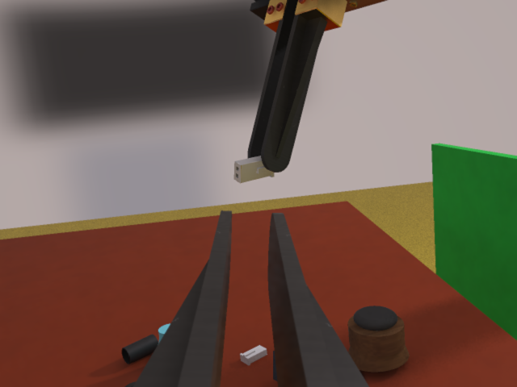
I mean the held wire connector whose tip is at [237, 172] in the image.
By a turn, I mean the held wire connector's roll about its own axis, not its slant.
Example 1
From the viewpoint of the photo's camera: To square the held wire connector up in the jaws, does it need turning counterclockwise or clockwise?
counterclockwise
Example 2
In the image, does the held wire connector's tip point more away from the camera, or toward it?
toward
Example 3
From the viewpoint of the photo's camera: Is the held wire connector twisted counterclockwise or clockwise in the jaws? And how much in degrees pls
17° clockwise
